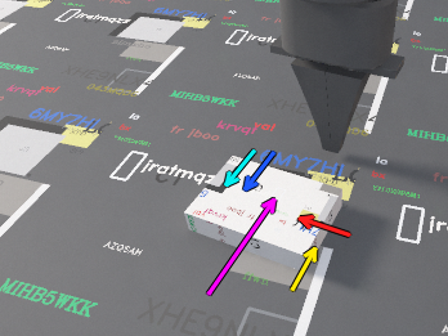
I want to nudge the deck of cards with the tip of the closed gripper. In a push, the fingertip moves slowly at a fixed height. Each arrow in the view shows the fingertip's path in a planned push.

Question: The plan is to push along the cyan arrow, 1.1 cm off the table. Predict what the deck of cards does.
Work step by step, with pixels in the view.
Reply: The push goes from [253, 151] to [226, 184].
In the view, it goes mostly down.
The center of mass is at [265, 209].
The push's line passes left of the center of mass.
Pushing down, left of the center of mass, turns it counterclockwise.
Answer: It slides, and turns counterclockwise by about 25° (seen from above).
